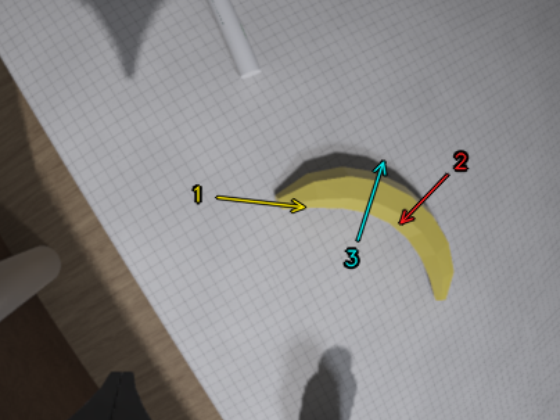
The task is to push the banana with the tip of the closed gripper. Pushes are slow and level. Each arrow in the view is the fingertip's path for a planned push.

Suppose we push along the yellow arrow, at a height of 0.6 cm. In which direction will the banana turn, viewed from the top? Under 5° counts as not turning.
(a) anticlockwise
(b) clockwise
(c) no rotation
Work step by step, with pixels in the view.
The push goes from [217, 197] to [303, 207].
In the view, it goes mostly right.
The center of mass is at [391, 217]. Projected to the push's height, it's at [387, 216].
The push's line passes through the center of mass.
Pushing right, through the center of mass, slides it with almost no turn.
Answer: c
